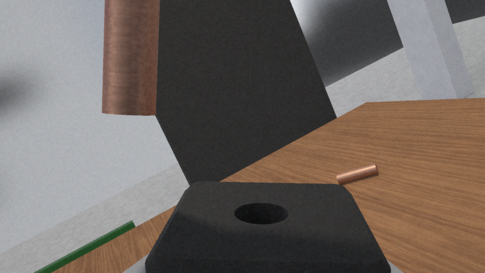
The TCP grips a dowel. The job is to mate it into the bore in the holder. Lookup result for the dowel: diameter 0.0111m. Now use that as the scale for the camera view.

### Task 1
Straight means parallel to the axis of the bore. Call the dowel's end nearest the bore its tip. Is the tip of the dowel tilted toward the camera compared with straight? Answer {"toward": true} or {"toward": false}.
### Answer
{"toward": true}
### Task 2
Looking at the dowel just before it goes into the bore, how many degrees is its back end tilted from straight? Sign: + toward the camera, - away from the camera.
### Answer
-7°
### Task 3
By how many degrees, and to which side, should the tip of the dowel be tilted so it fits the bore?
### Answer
4° to the right
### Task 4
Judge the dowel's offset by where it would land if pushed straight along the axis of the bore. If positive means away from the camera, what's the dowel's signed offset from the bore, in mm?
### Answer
+9.0 mm
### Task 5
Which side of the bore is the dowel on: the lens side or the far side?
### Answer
the far side
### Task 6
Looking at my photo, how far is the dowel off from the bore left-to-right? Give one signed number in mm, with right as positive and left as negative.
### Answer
-27.2 mm
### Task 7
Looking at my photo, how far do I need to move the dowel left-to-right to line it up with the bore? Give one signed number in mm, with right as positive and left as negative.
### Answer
+27.2 mm
